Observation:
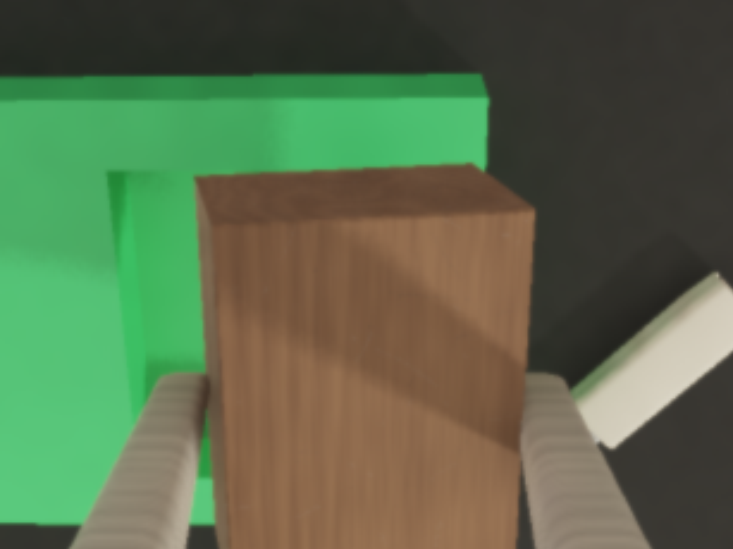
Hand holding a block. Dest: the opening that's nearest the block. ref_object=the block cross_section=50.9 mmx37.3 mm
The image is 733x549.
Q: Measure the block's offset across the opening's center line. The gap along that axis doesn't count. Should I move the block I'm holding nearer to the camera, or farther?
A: I should move it farther.
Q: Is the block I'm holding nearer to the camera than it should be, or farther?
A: It's nearer than it should be.
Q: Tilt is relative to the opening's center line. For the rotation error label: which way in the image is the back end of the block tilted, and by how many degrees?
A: Right, 11°
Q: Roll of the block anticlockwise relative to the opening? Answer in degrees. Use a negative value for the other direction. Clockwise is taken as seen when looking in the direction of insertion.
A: -1
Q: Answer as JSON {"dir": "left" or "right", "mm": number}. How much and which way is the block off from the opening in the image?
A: {"dir": "right", "mm": 14}
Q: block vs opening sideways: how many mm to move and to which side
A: 14 mm, left
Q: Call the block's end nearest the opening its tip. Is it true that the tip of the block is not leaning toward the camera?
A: Yes
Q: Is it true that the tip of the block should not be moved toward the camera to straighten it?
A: No
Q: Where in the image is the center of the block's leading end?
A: [337, 350]
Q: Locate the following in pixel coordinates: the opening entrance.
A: [245, 334]
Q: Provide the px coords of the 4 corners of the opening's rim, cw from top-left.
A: [106, 171], [366, 170], [368, 478], [138, 477]
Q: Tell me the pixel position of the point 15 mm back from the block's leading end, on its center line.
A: [357, 388]
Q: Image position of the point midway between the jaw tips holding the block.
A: [360, 383]
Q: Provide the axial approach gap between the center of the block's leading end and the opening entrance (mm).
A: 24
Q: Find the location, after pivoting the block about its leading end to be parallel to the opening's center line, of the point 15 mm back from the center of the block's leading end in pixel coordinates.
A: [332, 395]
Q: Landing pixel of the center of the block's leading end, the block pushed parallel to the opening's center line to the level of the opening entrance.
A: [343, 291]
